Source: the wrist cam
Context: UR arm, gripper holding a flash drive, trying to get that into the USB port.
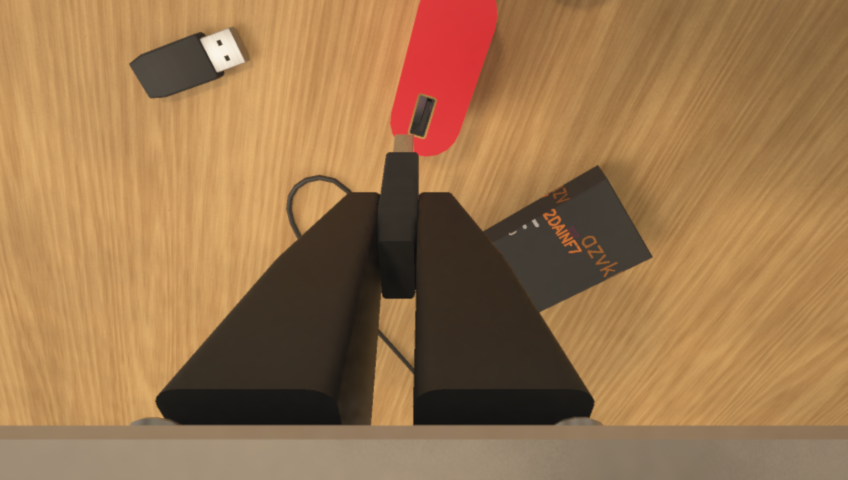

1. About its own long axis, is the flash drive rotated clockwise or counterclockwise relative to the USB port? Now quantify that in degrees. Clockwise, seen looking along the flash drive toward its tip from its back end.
counterclockwise, 16 degrees
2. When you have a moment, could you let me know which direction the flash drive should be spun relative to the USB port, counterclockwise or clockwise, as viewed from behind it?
Clockwise
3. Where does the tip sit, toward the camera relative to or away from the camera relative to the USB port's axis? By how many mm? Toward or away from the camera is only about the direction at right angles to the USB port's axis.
toward, 0.3 mm
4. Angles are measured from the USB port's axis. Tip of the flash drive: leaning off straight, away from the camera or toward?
Toward
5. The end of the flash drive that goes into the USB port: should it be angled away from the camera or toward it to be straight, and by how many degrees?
Away from the camera, 6°
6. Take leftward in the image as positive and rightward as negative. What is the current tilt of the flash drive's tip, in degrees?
4°
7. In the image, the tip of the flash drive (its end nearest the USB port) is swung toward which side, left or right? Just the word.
left
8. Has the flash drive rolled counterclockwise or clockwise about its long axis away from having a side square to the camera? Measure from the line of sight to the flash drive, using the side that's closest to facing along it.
counterclockwise
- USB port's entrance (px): [422, 116]
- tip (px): [404, 157]
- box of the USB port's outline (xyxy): [409, 94, 435, 137]
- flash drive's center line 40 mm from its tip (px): [397, 267]
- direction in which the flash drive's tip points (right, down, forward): [0.00, -0.61, 0.79]
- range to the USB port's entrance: 14.8 cm
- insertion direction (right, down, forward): [0.05, -0.52, 0.85]
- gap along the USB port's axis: 36.0 mm
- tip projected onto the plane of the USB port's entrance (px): [415, 114]
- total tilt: 7 degrees
